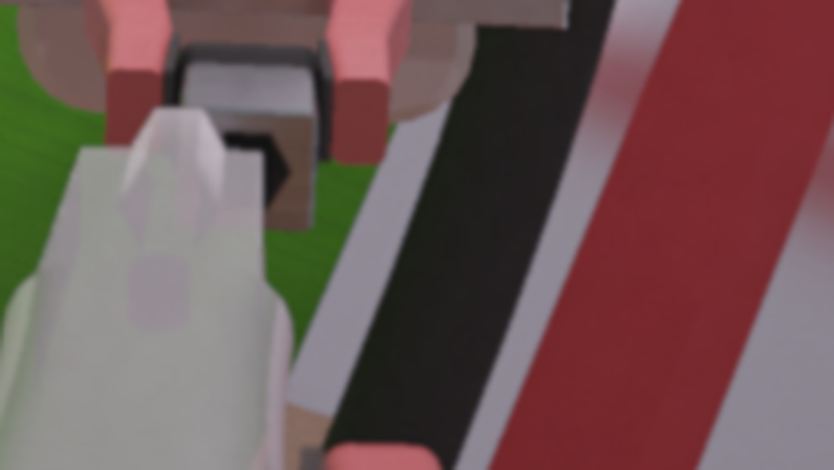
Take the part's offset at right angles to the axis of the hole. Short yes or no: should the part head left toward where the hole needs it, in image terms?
No

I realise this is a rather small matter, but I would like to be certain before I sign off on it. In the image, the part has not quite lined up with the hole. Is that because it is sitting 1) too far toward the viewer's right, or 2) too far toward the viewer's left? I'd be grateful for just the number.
2

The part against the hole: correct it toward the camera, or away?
away

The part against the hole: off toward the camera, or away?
toward the camera

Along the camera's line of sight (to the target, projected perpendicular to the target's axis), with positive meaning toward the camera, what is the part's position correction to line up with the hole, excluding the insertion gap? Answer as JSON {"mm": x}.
{"mm": -3.2}
